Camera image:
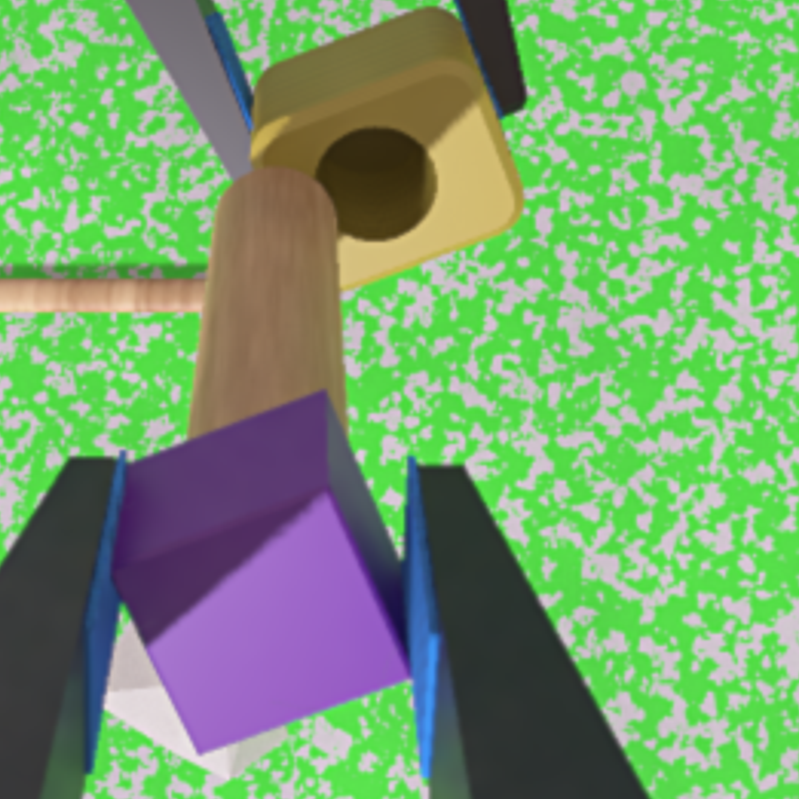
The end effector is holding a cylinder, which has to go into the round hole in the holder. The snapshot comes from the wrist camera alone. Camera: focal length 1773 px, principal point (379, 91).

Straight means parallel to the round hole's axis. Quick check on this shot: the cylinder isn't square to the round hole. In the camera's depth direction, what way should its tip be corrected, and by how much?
Toward the camera, 2°

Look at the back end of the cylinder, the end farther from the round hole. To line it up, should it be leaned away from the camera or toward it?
Away

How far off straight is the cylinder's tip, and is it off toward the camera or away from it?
2°, away from the camera

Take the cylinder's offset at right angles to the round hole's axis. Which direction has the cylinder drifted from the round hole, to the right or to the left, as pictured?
It has drifted to the left.

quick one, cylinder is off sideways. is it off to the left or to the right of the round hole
to the left

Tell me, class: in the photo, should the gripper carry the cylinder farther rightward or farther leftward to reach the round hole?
It should carry it farther rightward.

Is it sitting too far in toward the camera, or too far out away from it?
Too far out away from it

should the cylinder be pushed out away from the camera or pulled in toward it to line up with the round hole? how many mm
pulled in toward the camera, 6 mm
